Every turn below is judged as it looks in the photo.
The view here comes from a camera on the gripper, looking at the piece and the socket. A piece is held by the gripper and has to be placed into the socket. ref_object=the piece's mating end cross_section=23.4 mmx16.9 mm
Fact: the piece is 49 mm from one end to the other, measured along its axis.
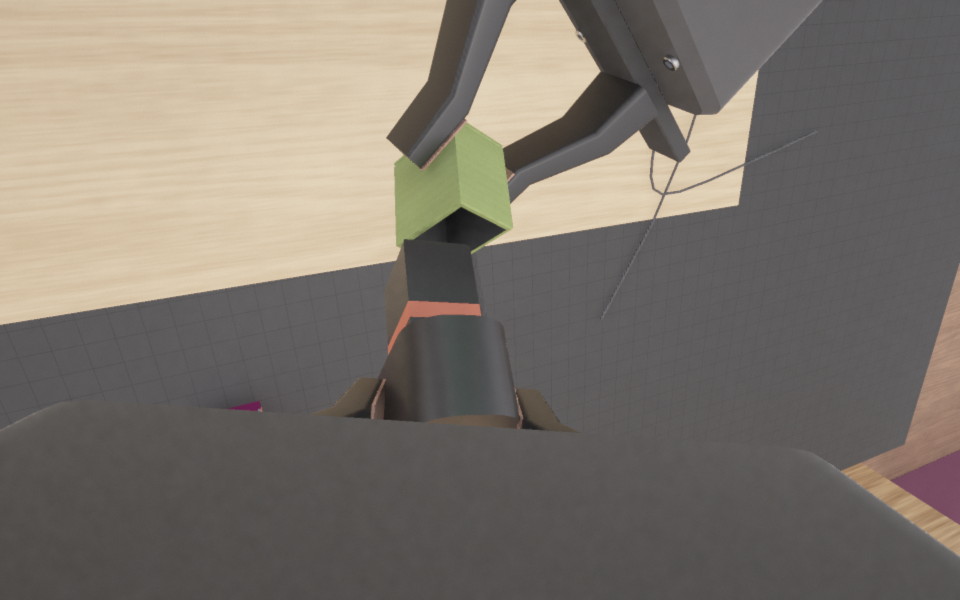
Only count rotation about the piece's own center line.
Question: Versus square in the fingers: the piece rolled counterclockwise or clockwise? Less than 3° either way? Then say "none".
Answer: clockwise
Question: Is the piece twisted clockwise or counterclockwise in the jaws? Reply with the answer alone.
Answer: clockwise
